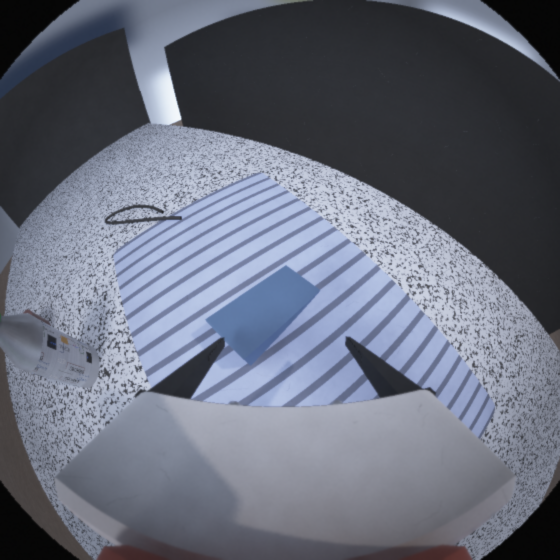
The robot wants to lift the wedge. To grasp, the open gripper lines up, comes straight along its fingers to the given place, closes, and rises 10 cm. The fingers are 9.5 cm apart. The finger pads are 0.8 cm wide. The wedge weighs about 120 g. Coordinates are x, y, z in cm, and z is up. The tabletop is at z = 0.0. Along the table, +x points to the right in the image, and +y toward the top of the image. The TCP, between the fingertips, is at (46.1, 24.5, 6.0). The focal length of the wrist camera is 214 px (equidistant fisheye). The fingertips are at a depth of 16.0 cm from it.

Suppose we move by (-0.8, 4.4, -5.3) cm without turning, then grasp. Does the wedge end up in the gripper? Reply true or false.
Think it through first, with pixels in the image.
Open fingertips: (233, 314) and (321, 314)
Their height above the table: 0.8 cm
Way in: a finger hits the wedge at (223, 328).
Answer: false
